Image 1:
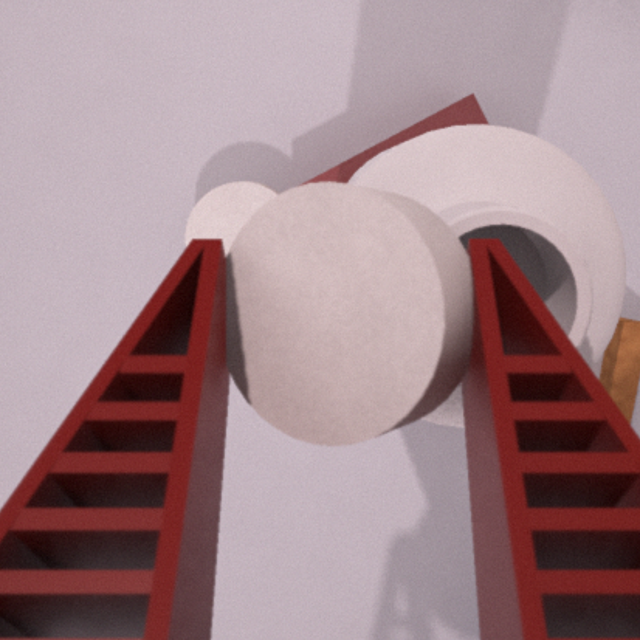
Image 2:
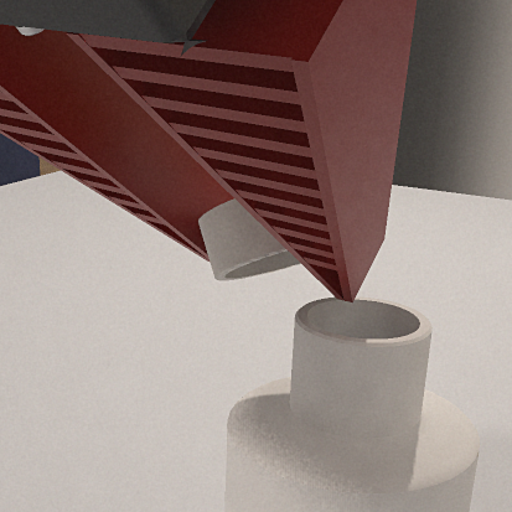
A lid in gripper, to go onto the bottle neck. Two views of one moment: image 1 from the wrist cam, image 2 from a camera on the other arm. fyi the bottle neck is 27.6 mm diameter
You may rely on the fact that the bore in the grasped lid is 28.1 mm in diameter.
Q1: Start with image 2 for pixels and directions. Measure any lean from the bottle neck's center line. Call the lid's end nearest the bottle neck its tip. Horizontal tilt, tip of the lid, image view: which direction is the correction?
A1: Left
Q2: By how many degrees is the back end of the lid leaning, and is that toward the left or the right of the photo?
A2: 20°, toward the left.
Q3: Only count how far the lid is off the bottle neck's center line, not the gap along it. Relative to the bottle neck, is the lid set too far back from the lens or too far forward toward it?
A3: Too far back from the lens, 11 mm.
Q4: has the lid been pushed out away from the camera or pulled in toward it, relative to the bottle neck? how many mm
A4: pushed out away from the camera, 11 mm
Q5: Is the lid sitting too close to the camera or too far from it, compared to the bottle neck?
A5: Too far
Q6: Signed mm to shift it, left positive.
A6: -16 mm
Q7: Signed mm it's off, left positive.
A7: 16 mm
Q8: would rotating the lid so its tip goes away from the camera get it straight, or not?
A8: yes
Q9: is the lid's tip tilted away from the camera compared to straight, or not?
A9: no
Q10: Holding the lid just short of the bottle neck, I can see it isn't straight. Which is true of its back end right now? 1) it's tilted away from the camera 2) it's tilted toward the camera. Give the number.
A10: 1
